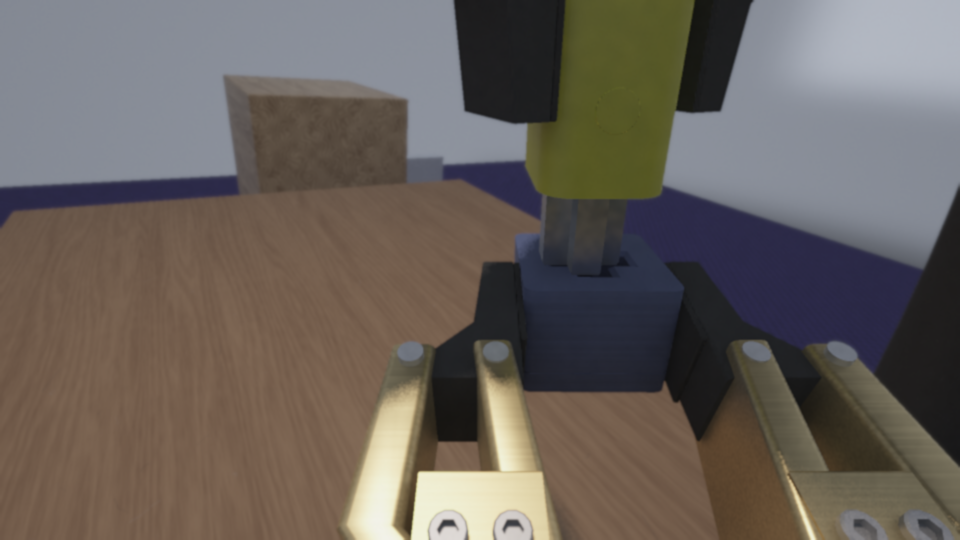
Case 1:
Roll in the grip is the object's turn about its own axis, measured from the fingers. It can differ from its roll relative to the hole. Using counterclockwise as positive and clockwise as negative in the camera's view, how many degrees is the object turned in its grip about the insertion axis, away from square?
-24°

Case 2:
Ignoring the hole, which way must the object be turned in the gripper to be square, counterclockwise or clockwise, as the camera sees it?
It must be turned counterclockwise in the gripper.

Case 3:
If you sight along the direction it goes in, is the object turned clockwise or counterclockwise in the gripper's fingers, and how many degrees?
Clockwise, 24 degrees

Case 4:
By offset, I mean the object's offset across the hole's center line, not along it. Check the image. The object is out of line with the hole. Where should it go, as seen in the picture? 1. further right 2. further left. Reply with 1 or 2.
1

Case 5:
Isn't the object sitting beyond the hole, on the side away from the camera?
No
